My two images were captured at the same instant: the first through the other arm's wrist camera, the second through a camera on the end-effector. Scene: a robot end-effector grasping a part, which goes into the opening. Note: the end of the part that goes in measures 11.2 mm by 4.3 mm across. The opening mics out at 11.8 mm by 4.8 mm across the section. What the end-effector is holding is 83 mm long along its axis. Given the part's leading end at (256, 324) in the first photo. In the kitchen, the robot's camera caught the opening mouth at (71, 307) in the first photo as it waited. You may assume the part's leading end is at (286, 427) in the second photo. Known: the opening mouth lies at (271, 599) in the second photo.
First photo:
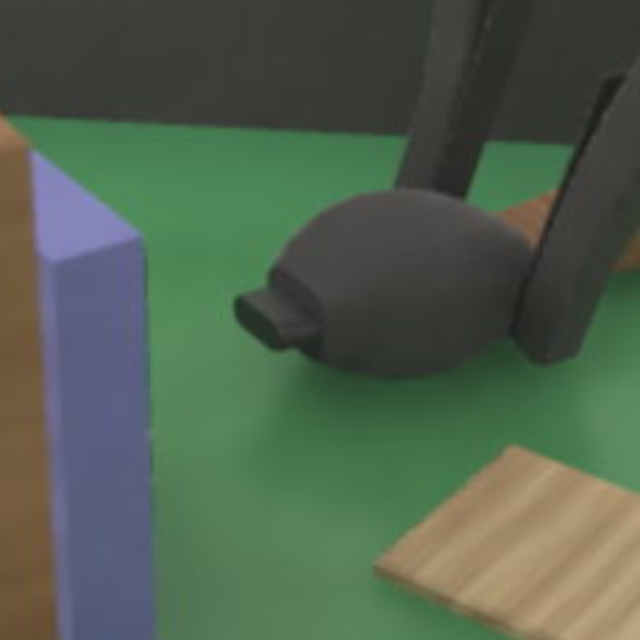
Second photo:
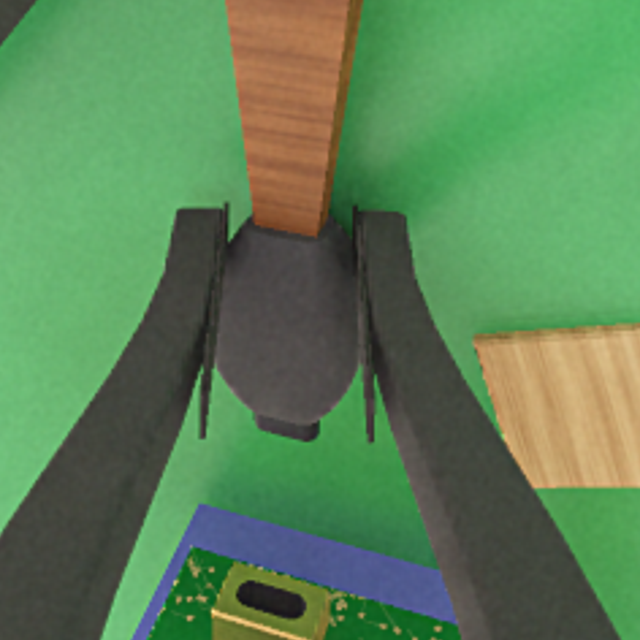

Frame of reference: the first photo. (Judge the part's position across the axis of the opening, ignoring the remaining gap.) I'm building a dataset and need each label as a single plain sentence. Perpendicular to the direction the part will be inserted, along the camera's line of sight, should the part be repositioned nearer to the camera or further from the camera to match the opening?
It should be repositioned nearer to the camera.
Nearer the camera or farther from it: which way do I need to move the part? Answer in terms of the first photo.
Nearer the camera.
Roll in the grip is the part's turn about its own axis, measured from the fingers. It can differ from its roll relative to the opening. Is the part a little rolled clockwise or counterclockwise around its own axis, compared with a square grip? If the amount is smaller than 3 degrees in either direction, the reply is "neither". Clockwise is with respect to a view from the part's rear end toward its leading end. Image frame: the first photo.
Clockwise
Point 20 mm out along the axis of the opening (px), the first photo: (224, 260)
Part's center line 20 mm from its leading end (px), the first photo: (389, 285)
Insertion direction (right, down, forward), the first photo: [-0.78, 0.24, -0.57]
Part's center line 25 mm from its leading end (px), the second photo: (289, 296)
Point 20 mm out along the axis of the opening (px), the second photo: (270, 503)
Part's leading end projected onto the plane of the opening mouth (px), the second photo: (287, 544)
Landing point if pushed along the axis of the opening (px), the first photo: (71, 385)
